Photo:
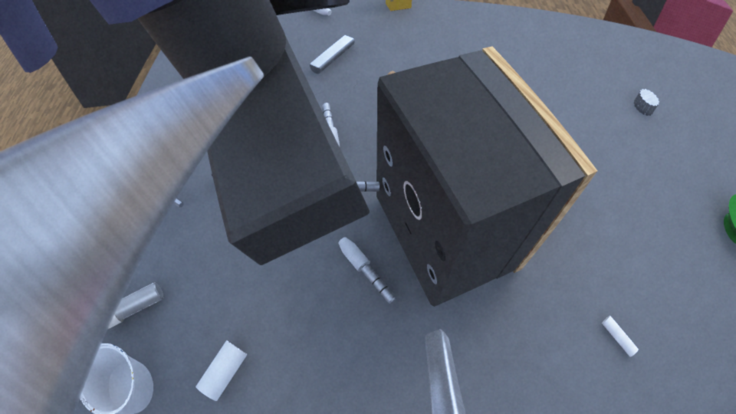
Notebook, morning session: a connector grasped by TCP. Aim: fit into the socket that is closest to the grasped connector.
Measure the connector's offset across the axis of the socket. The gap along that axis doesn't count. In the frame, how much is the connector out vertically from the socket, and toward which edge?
1.7 mm, toward the top edge
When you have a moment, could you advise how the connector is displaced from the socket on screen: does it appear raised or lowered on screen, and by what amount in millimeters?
Raised, 1.7 mm
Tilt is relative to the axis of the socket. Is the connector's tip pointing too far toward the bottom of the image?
Yes
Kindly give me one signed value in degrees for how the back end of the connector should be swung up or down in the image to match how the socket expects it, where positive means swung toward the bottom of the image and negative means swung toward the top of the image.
+19°
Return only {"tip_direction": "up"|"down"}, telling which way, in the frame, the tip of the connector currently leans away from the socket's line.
{"tip_direction": "down"}
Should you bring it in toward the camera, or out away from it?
In toward the camera
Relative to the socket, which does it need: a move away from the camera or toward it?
toward
